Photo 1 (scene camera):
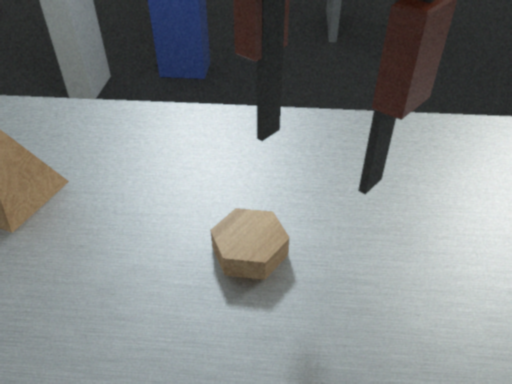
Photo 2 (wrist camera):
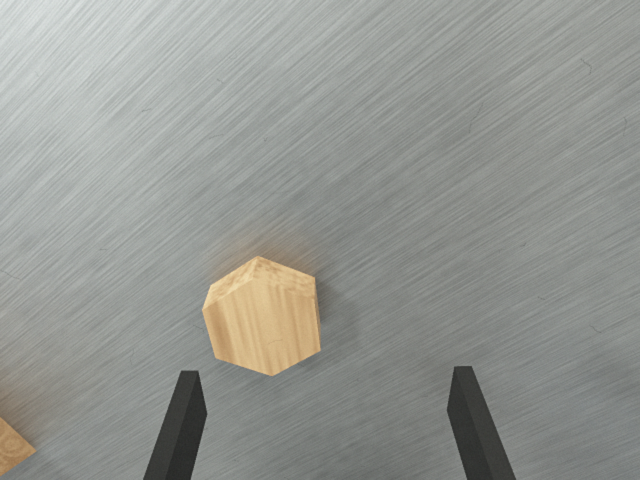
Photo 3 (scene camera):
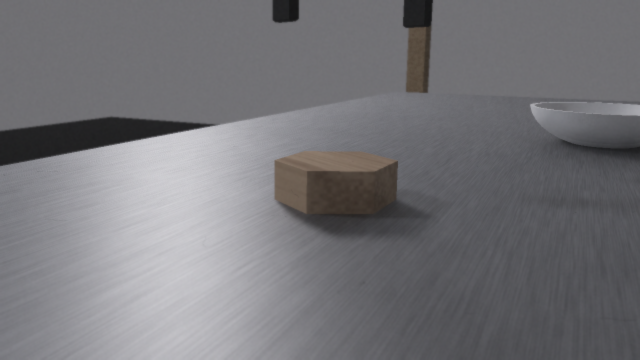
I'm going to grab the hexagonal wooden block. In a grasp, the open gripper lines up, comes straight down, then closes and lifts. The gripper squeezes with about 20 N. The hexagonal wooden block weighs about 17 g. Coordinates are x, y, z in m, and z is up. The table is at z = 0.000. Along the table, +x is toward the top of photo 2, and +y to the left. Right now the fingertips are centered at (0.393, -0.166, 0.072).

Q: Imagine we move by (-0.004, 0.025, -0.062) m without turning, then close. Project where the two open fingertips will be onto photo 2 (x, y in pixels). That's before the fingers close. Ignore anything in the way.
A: (175, 271) and (343, 268)

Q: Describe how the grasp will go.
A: A finger catches its edge, and pushes it aside.

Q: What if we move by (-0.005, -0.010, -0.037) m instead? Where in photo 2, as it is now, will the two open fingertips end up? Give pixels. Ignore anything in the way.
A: (258, 314) and (449, 311)

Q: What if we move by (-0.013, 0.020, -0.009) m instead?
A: (150, 397) and (369, 393)

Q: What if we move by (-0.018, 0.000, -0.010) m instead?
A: (218, 405) and (432, 402)

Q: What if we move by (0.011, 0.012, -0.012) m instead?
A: (164, 328) and (399, 324)
